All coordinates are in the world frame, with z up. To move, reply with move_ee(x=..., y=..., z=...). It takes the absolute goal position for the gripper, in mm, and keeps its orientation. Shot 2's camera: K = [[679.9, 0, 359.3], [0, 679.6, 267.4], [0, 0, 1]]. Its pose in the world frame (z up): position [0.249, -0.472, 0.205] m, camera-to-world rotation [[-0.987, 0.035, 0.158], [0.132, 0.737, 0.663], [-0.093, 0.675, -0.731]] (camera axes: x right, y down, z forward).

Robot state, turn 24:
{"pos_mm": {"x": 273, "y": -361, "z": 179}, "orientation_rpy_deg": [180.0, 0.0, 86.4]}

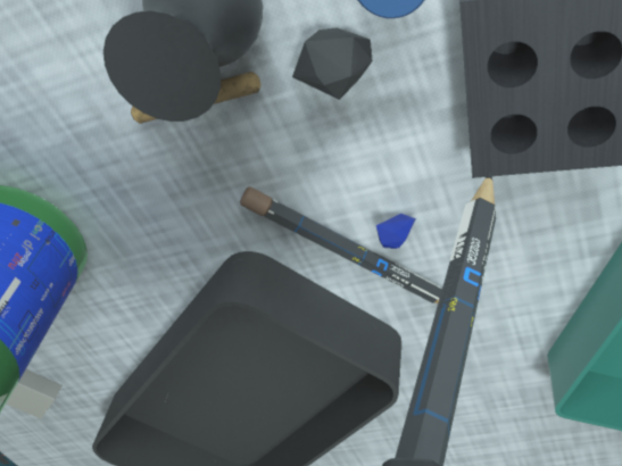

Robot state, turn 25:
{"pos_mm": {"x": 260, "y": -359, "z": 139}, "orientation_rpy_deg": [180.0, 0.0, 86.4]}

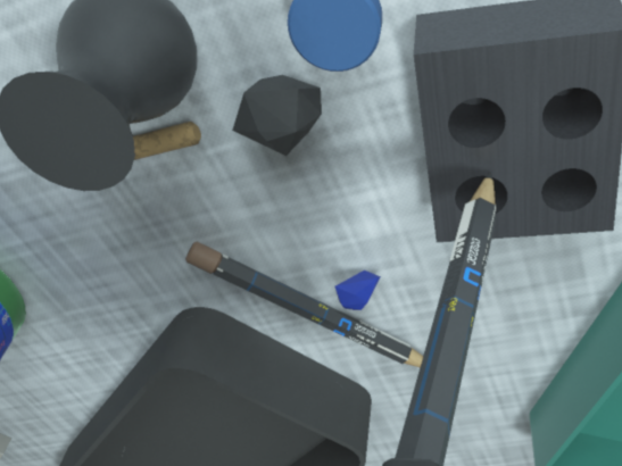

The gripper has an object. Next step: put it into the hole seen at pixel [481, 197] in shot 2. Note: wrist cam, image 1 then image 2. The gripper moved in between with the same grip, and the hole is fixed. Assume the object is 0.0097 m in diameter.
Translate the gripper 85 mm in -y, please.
move_ee(x=260, y=-444, z=139)
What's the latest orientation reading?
[180.0, 0.0, 86.4]
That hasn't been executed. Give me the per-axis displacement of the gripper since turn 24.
{"x": -13, "y": 2, "z": -40}
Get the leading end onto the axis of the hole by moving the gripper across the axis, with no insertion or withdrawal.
move_ee(x=263, y=-349, z=139)
